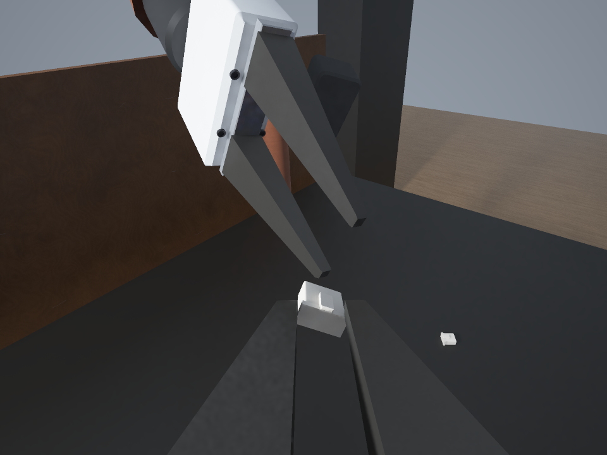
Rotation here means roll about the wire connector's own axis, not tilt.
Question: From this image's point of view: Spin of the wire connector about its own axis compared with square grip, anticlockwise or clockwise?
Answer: Clockwise

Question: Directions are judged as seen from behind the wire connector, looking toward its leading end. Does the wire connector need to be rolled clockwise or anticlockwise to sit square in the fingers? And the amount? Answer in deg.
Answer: Anticlockwise, 21°

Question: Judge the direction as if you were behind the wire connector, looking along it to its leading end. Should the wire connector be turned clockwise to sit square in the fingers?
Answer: No

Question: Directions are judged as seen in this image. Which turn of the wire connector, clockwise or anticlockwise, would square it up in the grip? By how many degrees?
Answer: Anticlockwise, 21°
